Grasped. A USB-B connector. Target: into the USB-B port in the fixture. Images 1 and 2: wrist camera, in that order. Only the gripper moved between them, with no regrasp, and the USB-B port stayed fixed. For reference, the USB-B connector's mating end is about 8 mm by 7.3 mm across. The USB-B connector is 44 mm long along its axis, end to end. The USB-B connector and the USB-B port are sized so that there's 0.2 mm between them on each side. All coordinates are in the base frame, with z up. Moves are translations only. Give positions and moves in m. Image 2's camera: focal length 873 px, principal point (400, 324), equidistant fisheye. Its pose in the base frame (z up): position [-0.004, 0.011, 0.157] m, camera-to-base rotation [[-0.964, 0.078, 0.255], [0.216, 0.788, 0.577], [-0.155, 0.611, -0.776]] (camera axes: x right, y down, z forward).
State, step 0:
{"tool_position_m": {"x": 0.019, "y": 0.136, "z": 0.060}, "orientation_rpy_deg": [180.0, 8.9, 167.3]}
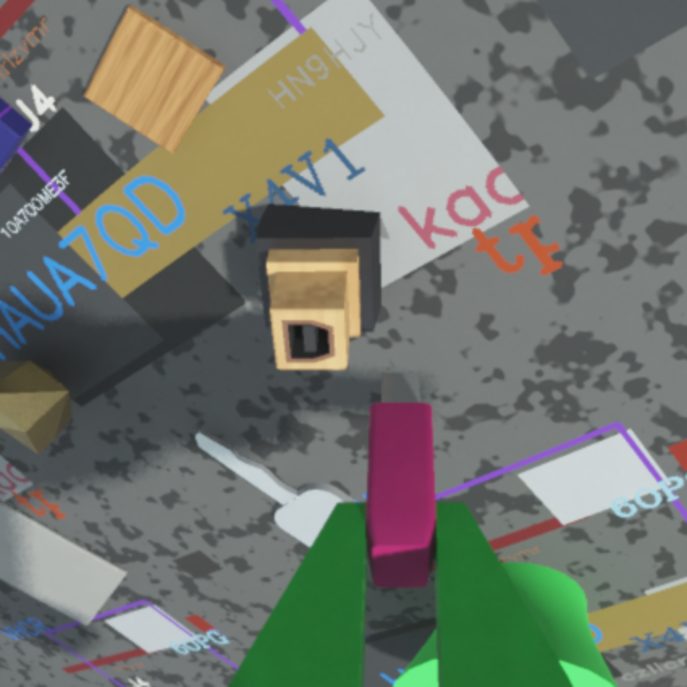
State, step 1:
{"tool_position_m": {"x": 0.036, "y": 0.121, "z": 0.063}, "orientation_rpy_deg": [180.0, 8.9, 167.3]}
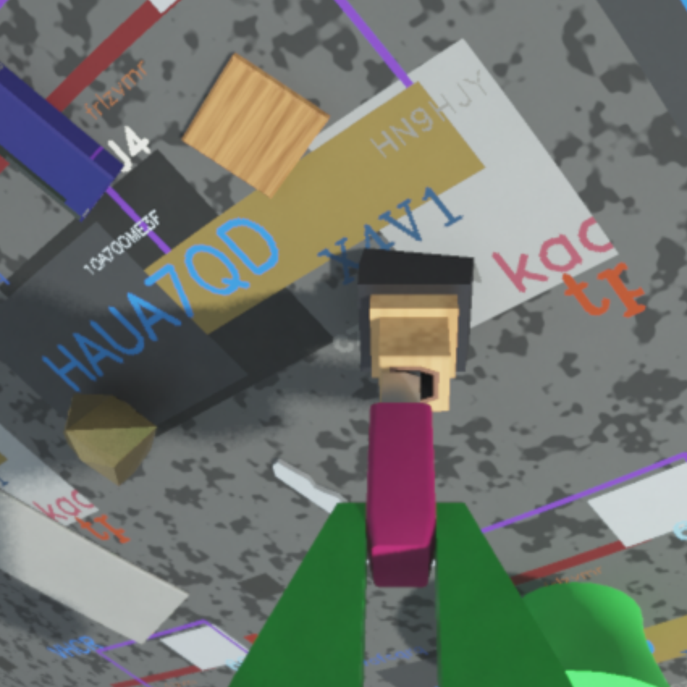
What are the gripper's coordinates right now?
{"x": 0.036, "y": 0.121, "z": 0.063}
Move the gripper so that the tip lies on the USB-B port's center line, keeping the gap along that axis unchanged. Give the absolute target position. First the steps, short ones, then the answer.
Now at {"x": 0.036, "y": 0.121, "z": 0.063}
Move by {"x": -0.003, "y": 0.000, "z": 0.000}
x: 0.036 - 0.003 = 0.033
y: 0.121 + 0.000 = 0.121
z: 0.063 + 0.000 = 0.063
So: {"x": 0.033, "y": 0.121, "z": 0.063}
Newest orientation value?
[180.0, 8.9, 167.3]
